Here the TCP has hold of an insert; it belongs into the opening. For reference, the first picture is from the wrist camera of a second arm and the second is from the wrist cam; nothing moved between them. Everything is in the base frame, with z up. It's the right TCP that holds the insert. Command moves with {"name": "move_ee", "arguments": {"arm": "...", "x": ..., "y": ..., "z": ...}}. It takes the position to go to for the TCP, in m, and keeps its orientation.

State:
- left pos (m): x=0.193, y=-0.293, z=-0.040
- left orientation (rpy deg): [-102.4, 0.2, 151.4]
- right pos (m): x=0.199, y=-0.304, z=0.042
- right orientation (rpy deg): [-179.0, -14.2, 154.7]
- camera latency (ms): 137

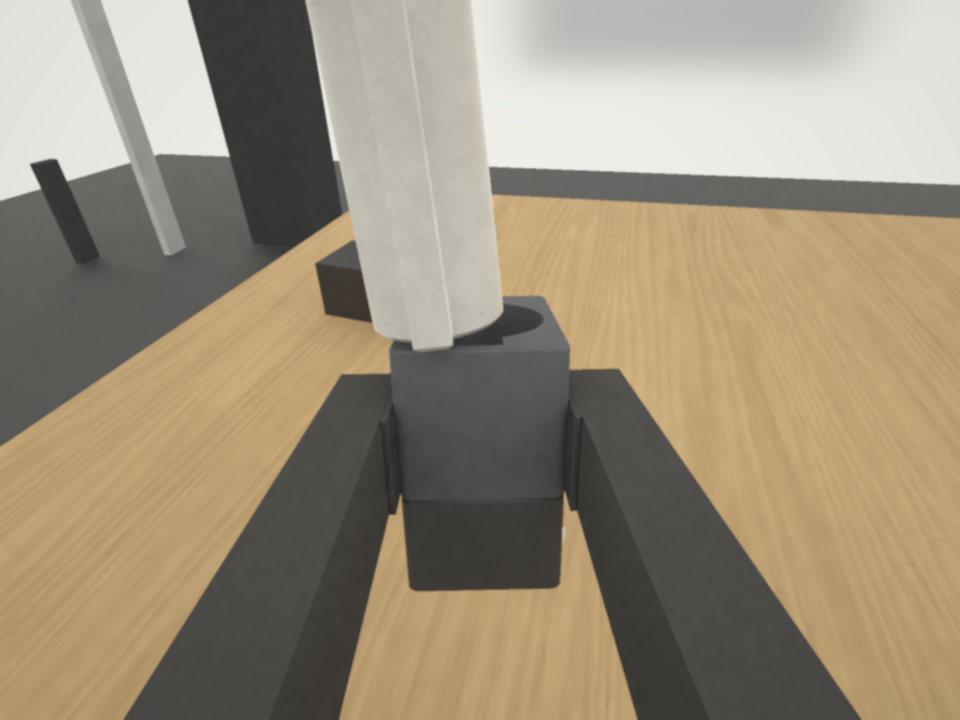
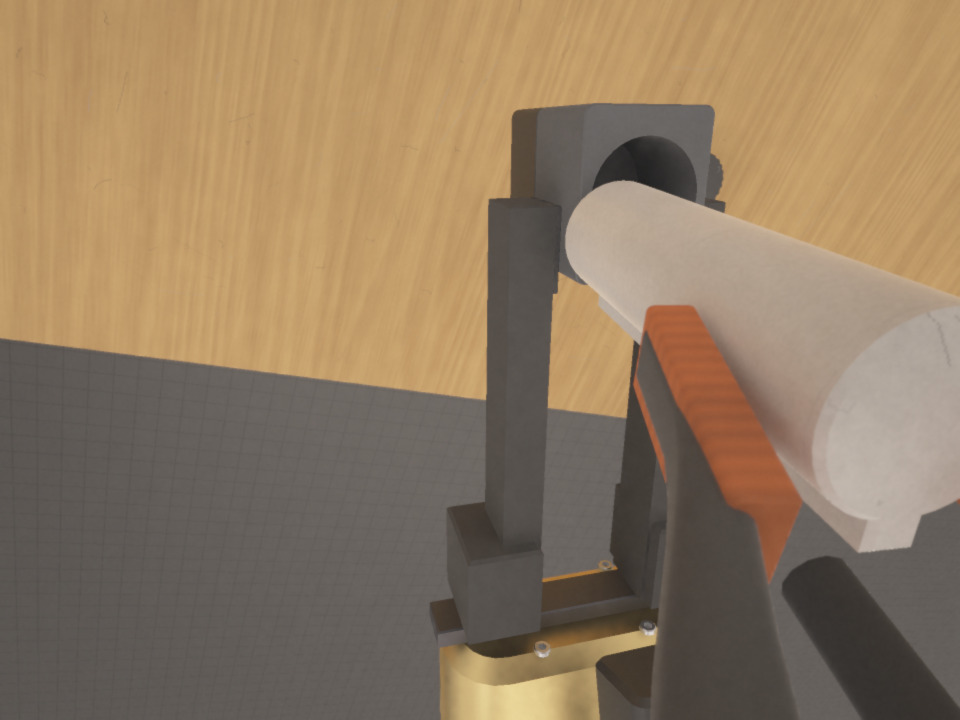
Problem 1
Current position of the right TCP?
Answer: x=0.199, y=-0.304, z=0.042
